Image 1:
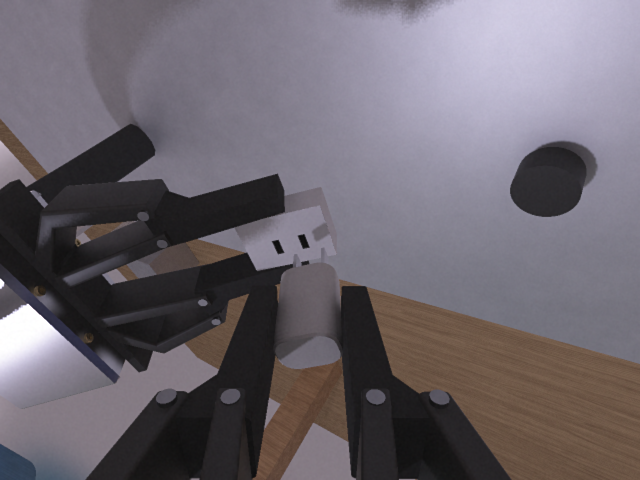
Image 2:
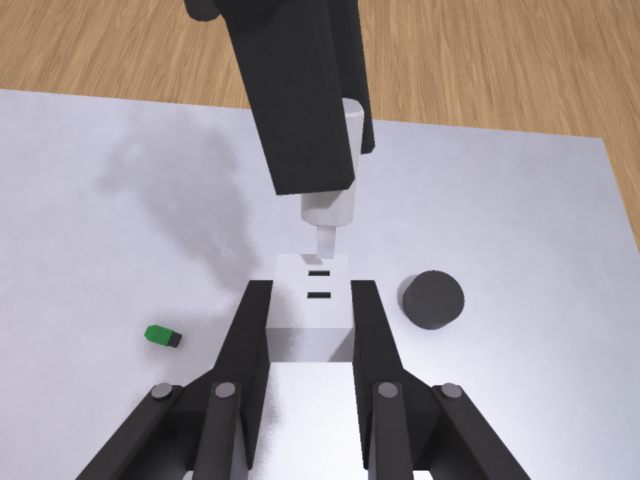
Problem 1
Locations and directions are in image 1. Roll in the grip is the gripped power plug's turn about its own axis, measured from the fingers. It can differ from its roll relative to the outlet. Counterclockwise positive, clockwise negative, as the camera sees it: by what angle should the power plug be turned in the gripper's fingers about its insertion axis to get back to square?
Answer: -17°
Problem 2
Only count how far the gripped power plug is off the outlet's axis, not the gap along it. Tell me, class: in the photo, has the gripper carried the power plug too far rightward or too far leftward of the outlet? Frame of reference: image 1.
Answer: It has carried it too far rightward.
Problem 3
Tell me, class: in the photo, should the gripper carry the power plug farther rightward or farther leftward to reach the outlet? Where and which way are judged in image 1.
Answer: It should carry it farther leftward.
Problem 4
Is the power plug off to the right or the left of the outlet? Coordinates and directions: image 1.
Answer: It's off to the right.
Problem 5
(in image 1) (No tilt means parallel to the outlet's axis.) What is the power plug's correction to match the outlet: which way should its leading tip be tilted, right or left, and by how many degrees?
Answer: Right, 2 degrees
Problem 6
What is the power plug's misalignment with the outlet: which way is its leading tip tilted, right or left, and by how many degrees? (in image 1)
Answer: Left, 2 degrees
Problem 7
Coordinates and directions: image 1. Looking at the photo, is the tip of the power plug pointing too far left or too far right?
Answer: It's pointing too far left.
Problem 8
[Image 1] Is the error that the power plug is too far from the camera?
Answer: No
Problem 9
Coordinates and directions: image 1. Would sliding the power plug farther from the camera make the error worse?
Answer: No
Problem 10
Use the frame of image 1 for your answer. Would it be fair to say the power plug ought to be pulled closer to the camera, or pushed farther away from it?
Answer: pushed
